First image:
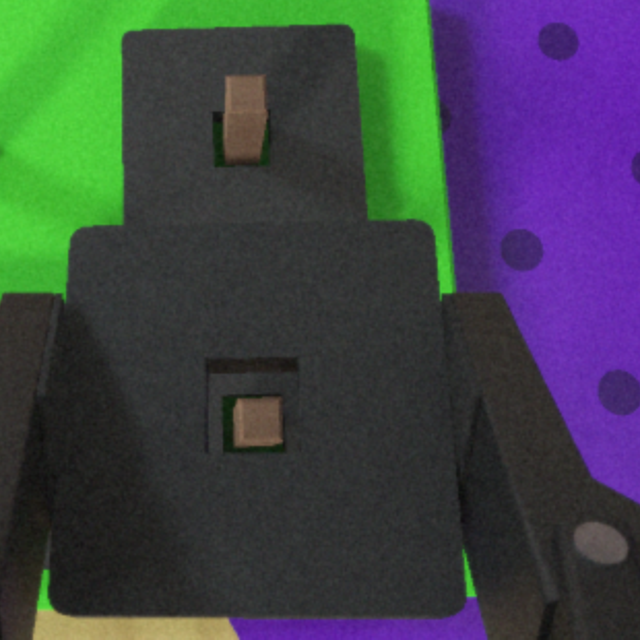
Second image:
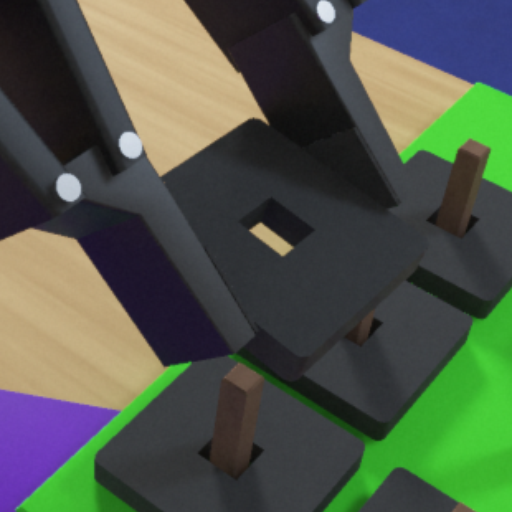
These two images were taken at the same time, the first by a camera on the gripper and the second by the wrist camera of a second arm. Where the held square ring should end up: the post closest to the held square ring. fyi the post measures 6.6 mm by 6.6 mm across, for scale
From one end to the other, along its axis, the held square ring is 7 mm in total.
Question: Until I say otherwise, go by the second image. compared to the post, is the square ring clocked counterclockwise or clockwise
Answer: clockwise
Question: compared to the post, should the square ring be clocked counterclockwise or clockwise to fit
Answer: counterclockwise
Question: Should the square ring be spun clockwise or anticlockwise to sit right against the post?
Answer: anticlockwise
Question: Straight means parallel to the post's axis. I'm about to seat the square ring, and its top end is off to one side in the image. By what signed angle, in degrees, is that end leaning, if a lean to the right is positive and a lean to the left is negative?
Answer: 9.9°
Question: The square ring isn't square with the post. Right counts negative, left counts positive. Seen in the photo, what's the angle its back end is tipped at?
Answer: -9.9°
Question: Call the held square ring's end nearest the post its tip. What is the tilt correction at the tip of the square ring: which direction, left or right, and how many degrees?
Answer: Right, 9.9°
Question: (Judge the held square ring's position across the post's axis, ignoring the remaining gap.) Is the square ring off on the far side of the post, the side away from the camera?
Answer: Yes
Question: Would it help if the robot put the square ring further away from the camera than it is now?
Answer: No
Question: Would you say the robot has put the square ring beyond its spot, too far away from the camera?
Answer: Yes
